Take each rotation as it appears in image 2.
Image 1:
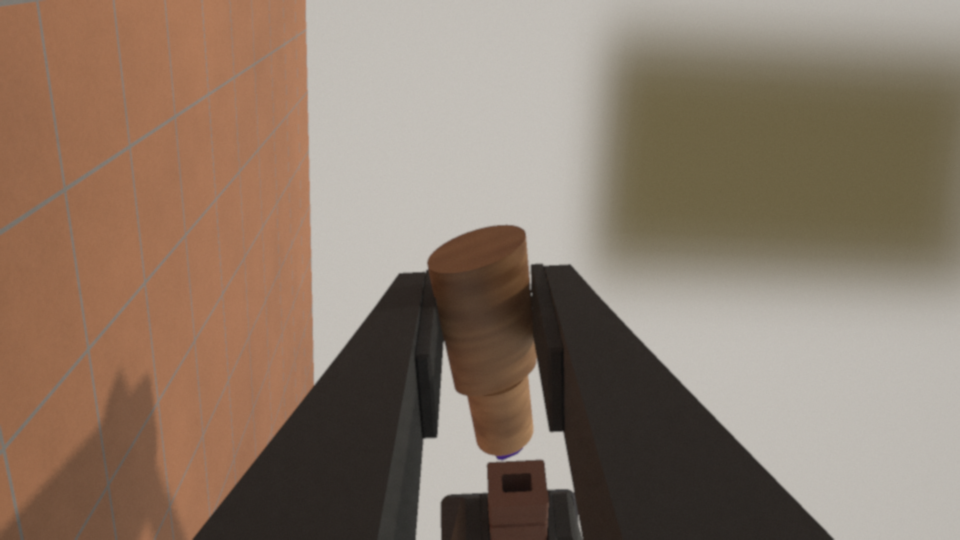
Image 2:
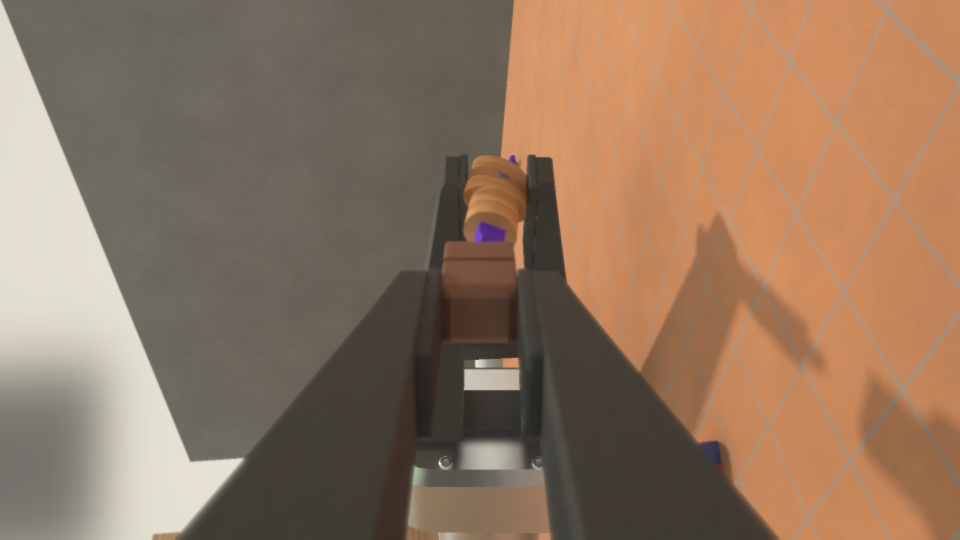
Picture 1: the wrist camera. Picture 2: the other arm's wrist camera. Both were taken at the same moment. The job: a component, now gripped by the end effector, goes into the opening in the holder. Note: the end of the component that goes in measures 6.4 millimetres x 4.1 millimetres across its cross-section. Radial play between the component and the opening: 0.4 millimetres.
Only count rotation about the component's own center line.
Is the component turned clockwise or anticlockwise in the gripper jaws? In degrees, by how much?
Clockwise, 21°
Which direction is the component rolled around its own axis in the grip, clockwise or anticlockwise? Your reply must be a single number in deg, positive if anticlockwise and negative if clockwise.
-21
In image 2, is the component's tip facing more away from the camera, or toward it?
Toward
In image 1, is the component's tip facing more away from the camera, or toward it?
Away
